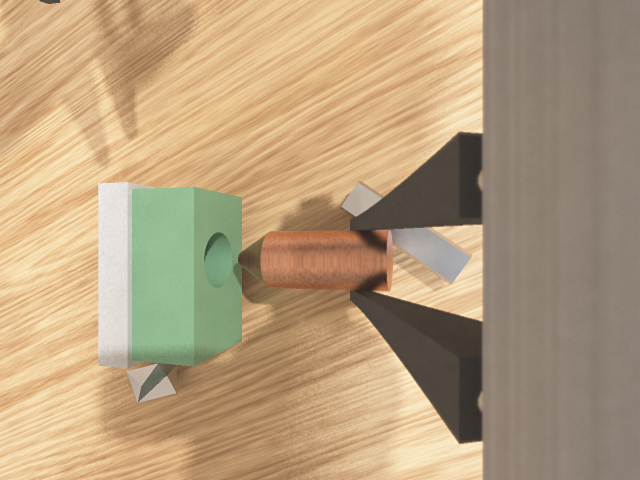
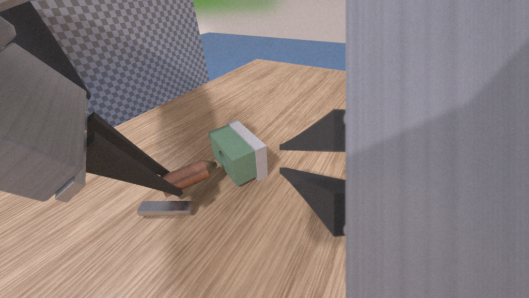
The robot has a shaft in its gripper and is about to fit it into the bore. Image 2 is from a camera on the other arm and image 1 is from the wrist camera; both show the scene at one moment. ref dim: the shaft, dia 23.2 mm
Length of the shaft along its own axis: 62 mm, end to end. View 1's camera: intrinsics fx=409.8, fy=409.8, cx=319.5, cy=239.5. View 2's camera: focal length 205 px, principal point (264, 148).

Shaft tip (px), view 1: (241, 259)
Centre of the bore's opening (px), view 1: (219, 259)
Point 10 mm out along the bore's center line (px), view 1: (240, 260)
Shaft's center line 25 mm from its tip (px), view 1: (297, 259)
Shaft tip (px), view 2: (216, 163)
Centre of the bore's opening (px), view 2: (223, 159)
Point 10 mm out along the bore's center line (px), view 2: (215, 163)
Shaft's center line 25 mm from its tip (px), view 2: (195, 172)
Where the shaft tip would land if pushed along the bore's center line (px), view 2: (223, 160)
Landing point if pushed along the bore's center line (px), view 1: (220, 258)
